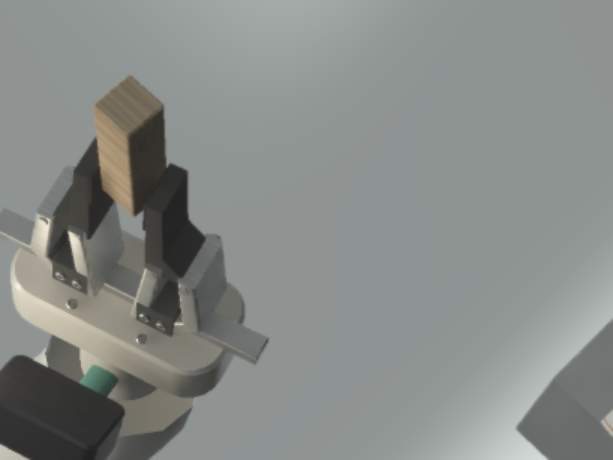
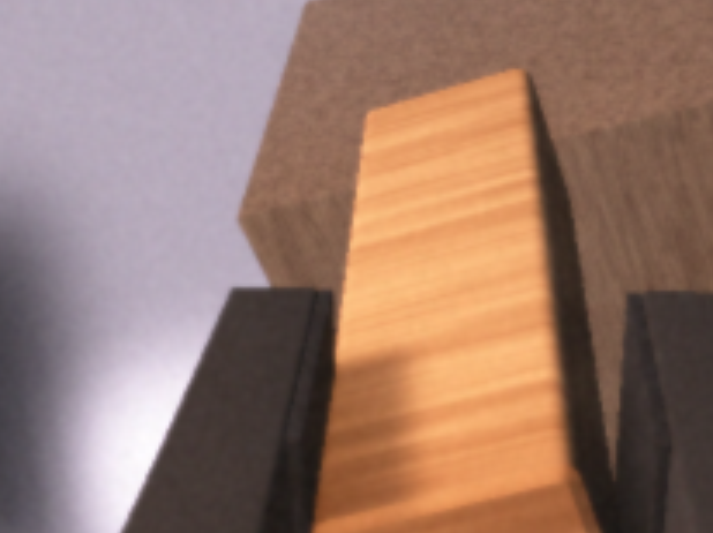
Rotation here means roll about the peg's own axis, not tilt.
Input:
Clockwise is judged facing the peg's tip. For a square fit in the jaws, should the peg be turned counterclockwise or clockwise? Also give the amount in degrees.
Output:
18° counterclockwise

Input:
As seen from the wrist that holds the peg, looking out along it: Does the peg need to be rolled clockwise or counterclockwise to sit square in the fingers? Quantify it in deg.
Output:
18° clockwise
